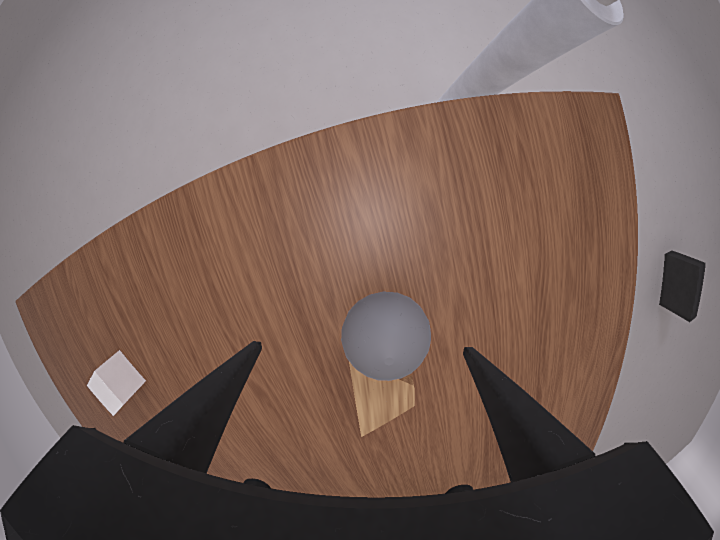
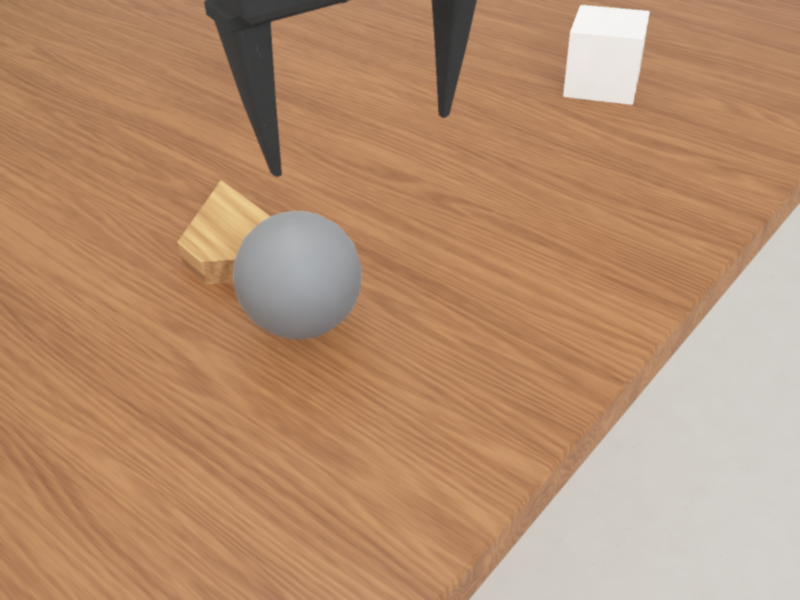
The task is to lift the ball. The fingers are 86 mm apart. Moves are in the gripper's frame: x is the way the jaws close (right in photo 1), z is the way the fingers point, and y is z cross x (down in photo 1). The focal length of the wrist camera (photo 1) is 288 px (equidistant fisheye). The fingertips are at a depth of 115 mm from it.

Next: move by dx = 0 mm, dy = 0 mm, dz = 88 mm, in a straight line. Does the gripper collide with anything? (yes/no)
no

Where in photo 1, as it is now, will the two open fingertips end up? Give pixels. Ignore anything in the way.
(303, 279) and (425, 282)

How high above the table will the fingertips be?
47 mm
